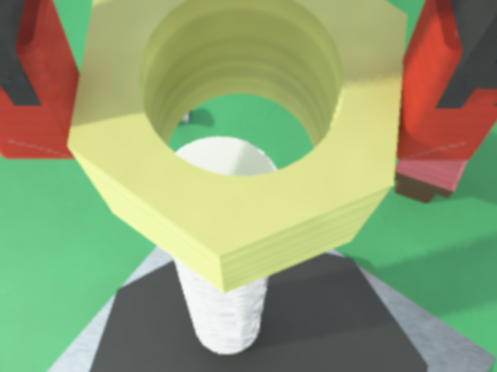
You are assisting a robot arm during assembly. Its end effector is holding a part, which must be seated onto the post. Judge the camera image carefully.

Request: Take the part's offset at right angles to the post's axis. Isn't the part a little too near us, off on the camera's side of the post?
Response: Yes
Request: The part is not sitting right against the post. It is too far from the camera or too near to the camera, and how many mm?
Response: Too near to the camera, by 1.4 mm.
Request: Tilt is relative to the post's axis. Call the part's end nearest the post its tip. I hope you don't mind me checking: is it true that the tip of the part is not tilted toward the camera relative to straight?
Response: Yes
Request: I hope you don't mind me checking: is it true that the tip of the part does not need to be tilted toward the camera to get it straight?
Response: No
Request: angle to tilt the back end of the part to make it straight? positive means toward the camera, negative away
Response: -8°
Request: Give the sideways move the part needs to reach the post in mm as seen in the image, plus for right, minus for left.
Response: -3.6 mm
